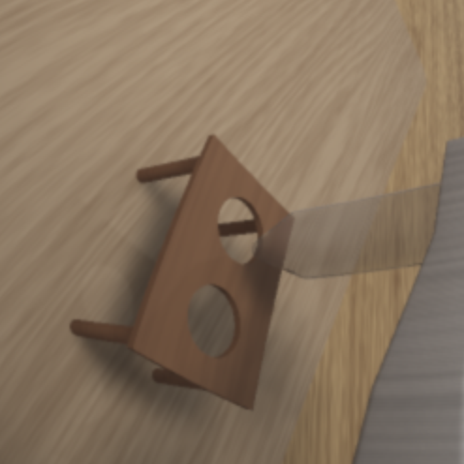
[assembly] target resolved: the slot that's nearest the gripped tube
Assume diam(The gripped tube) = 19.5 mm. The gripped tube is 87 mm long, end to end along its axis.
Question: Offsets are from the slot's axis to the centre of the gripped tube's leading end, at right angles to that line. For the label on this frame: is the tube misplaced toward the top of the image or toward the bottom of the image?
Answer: Bottom
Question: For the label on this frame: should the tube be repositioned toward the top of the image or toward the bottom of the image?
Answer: Top
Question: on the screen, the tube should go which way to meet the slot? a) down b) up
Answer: b
